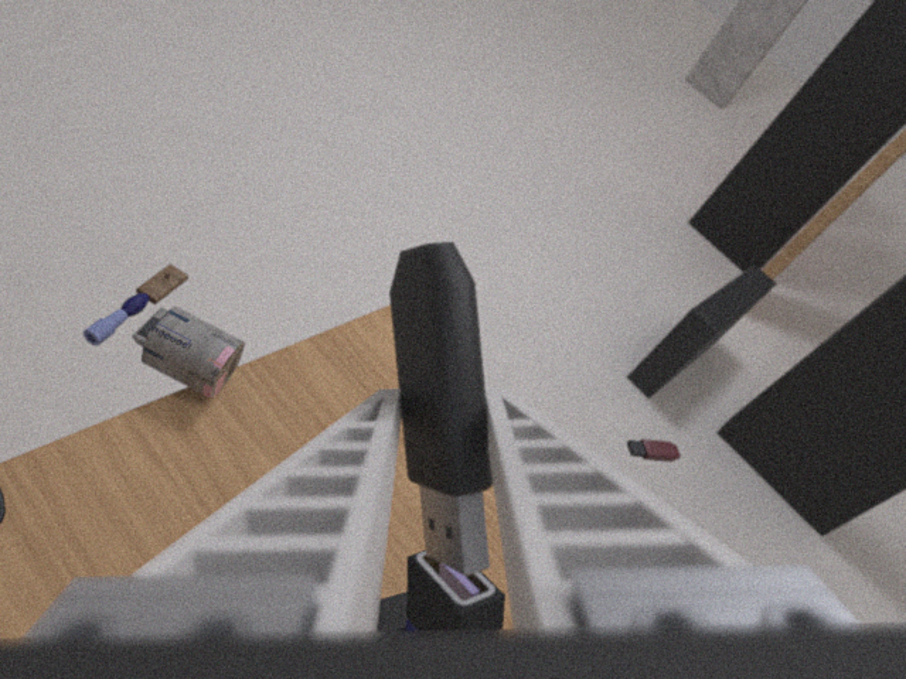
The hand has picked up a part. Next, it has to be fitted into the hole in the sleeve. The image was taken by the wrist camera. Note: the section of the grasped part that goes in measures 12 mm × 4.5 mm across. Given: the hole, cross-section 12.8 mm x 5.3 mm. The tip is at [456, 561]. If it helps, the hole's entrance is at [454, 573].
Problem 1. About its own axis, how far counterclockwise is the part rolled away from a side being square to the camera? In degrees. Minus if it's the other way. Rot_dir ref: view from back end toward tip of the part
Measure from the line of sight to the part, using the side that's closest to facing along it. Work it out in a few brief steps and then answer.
Across its tip, its midline runs from [443, 565] to [469, 557]
Square to the camera, that would run from [441, 563] to [471, 560]
So it's rolled about 29° counterclockwise
Answer: 29
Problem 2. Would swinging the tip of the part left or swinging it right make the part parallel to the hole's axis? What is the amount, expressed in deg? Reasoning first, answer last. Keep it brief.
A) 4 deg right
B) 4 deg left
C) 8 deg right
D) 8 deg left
Tip at [456, 561]
30 mm back along its center line: [437, 364]
If it were straight, that would be at [464, 377]
The difference has a component of 28.3 px left
At about 6.99 px/mm, that's 28.3 / 6.99 = 4.0 mm
Its back end leans asin(4.0 / 30) = 8° that way, so its tip points right
Answer: D
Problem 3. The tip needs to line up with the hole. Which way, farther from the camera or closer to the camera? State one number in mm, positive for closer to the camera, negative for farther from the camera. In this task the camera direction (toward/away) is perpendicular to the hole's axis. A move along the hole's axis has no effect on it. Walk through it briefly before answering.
Tip at [456, 561], hole at [454, 573]
Gap along the axis ≈ 6.2 mm
Pushed straight in, it lands at [455, 595]
Its miss has a component of 22.7 px closer to the camera
Scale that way ≈ 4.18 px/mm
Offset = 22.7 / 4.18 = 5.4 mm
Answer: -5.4
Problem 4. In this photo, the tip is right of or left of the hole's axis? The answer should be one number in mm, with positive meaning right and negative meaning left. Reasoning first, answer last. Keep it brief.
Tip at [456, 561], hole at [454, 573]
Gap along the axis ≈ 6.2 mm
Pushed straight in, it lands at [455, 595]
Its miss has a component of 1.6 px right
Scale that way ≈ 6.33 px/mm
Offset = 1.6 / 6.33 = 0.3 mm
Answer: 0.3
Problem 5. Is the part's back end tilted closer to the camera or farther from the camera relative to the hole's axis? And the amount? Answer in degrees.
Farther, 16 deg
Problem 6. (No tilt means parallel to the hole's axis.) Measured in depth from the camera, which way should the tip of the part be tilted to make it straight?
Away from the camera
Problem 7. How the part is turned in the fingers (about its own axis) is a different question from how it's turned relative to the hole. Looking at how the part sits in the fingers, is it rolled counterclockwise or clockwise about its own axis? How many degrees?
Counterclockwise, 29 deg
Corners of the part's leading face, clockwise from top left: [425, 555], [449, 547], [490, 568], [464, 577]
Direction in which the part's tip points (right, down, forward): [0.09, 0.99, 0.04]
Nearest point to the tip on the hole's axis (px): [455, 540]
